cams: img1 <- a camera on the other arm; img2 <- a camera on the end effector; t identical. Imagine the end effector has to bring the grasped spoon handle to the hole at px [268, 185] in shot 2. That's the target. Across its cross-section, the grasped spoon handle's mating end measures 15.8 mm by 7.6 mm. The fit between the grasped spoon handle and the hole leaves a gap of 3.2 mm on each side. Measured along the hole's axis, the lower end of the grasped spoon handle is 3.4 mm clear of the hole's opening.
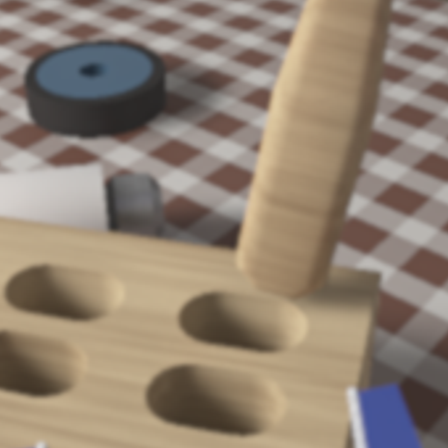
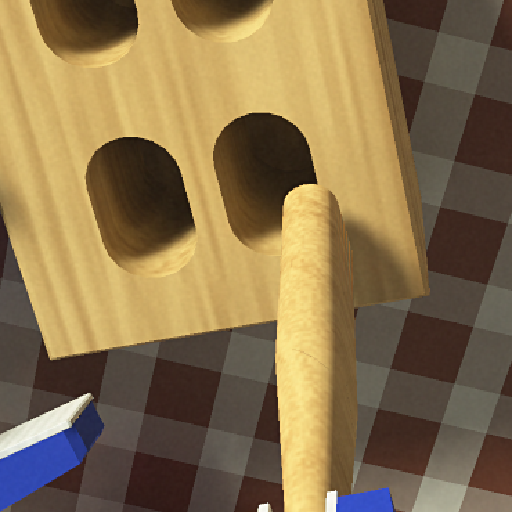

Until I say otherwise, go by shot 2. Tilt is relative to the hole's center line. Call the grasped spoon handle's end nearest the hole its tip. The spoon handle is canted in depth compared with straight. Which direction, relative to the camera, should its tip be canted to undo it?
Away from the camera

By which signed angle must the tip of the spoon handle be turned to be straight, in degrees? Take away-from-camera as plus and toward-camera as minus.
+9°
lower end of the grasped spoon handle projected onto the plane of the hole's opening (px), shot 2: x=319, y=207

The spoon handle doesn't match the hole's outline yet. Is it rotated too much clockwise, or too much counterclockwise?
It's rotated too much counterclockwise.

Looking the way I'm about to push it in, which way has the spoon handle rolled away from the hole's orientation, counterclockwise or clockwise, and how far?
Counterclockwise, 2°.
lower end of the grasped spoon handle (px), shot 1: x=276, y=286
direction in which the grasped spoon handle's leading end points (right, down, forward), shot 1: [-0.17, 0.78, 0.60]
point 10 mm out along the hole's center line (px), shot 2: x=263, y=212
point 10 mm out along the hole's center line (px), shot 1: x=242, y=275
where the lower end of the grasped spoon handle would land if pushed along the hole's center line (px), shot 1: x=276, y=301

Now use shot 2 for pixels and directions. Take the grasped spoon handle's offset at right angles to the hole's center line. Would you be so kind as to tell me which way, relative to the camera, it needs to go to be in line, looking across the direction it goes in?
Toward the camera

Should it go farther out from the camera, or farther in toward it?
Farther in toward the camera, 2.1 mm.
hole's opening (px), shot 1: x=242, y=321
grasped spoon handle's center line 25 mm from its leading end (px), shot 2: x=317, y=324
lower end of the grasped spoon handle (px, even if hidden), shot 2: x=318, y=216
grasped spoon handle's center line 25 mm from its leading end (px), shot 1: x=308, y=168

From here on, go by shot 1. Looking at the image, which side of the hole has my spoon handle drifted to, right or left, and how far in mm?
Right, 5.8 mm

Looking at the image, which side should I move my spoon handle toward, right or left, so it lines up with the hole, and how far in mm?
Left, 5.8 mm

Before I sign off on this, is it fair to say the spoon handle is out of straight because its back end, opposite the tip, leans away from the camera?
No

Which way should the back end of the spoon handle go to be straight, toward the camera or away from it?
Away from the camera, by 2°.

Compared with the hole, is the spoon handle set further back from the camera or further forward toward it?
Further back

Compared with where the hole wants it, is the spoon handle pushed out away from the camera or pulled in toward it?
Pushed out
